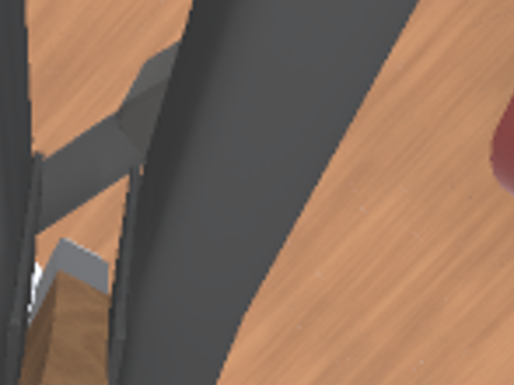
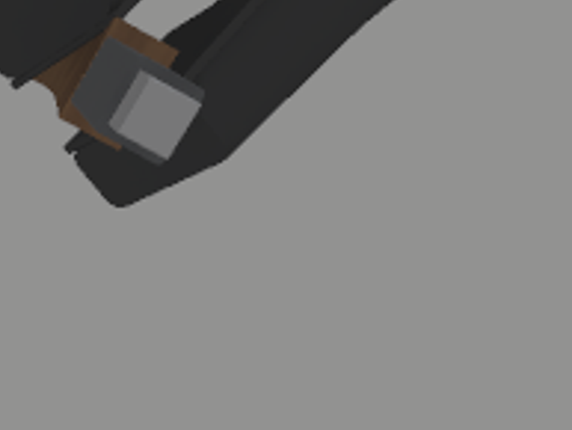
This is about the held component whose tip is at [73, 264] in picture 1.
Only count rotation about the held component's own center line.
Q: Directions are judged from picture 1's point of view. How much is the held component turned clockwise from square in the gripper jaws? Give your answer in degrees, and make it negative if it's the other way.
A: +20

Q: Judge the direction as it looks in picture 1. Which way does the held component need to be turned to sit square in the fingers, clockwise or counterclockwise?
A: counterclockwise

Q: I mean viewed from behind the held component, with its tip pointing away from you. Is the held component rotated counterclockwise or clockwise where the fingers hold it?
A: clockwise

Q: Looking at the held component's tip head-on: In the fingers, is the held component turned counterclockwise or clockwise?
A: counterclockwise
